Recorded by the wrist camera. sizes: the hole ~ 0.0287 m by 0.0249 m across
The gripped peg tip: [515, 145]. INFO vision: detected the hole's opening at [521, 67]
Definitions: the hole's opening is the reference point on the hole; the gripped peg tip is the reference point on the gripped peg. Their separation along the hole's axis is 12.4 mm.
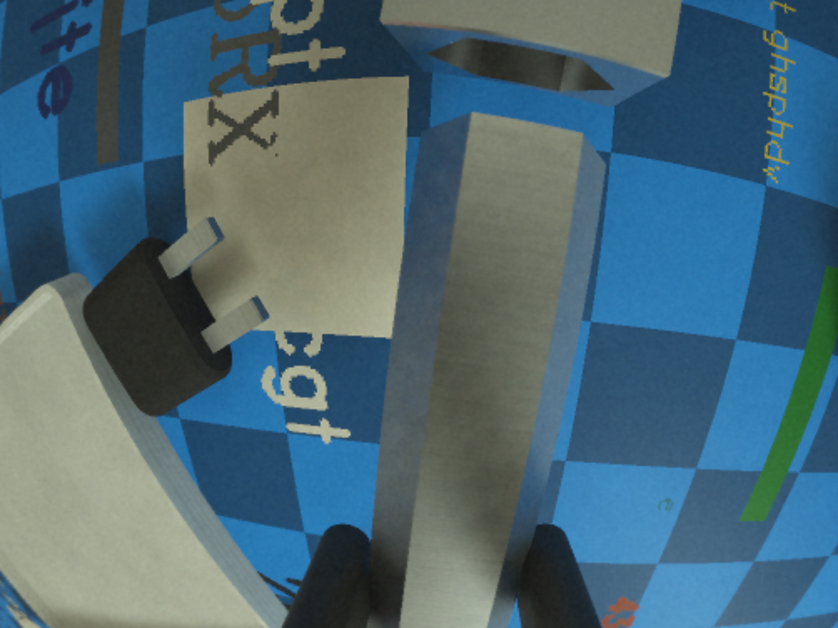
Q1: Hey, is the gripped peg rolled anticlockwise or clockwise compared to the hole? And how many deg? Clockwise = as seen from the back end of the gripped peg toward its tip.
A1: clockwise, 4°
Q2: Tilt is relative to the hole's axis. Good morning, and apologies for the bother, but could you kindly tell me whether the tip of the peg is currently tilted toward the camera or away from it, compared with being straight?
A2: Away
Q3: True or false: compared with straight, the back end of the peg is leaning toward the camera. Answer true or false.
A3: true
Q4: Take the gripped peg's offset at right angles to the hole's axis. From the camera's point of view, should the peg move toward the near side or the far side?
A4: Toward the far side.
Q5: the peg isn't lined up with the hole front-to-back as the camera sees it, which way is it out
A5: forward, toward the camera
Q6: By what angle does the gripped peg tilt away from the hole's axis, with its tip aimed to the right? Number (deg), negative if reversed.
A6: -2
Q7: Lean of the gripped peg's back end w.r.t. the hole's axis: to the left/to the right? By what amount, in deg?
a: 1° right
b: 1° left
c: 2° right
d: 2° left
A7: c
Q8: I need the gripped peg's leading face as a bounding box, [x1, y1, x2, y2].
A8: [426, 114, 603, 169]
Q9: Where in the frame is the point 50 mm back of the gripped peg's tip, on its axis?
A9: [463, 474]
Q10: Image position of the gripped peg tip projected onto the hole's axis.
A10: [506, 144]
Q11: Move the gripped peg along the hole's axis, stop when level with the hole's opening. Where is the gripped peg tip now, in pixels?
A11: [530, 65]
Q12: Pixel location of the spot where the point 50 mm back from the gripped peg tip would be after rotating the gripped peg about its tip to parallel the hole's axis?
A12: [456, 442]
